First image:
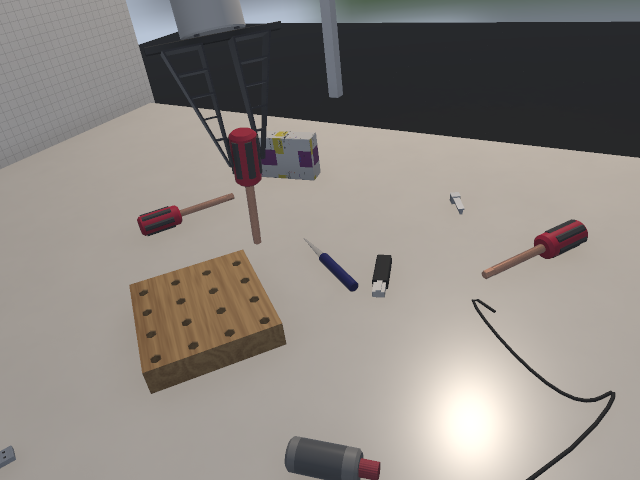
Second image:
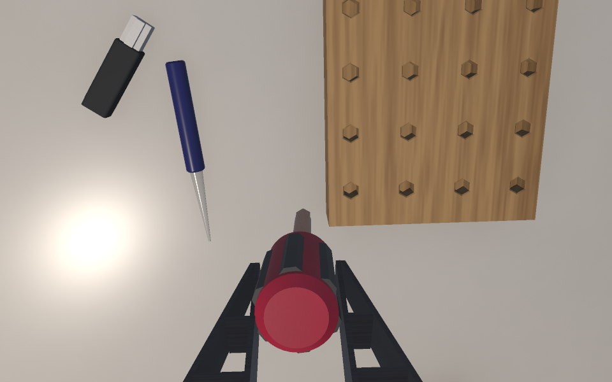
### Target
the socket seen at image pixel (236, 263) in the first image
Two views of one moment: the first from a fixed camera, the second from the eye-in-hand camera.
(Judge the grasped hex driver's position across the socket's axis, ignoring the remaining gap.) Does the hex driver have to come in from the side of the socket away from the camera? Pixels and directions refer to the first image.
Yes
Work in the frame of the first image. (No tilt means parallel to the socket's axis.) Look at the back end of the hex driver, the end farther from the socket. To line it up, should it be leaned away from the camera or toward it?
Away
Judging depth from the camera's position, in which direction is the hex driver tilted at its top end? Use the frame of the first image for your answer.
Toward the camera's position
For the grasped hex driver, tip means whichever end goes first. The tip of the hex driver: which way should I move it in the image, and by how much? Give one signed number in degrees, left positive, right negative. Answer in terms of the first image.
-3°
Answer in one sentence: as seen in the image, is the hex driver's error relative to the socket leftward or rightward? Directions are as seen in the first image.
Its error is rightward.
